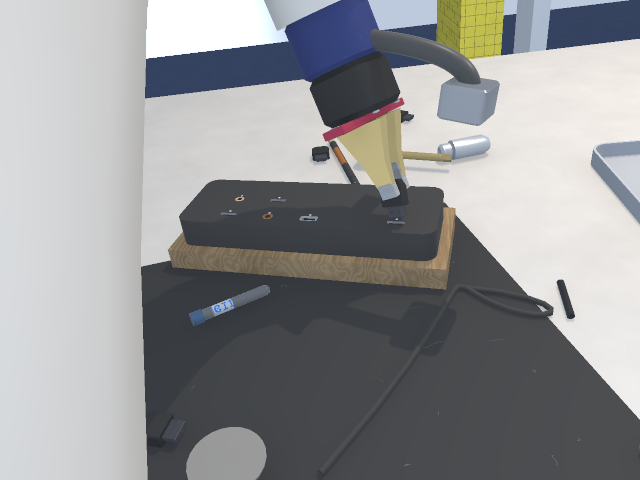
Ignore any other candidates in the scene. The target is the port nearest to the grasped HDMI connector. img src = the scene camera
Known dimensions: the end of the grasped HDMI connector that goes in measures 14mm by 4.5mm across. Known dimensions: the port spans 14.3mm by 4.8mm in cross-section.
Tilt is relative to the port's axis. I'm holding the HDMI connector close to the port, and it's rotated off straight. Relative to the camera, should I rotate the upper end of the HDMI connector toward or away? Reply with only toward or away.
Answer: toward
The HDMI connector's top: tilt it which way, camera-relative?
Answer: Toward the camera.
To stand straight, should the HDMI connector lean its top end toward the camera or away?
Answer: toward
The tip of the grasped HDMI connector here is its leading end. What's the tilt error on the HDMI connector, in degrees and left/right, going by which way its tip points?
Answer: 6.2° right
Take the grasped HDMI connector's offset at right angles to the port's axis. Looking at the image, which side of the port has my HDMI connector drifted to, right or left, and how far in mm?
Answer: Right, 1 mm
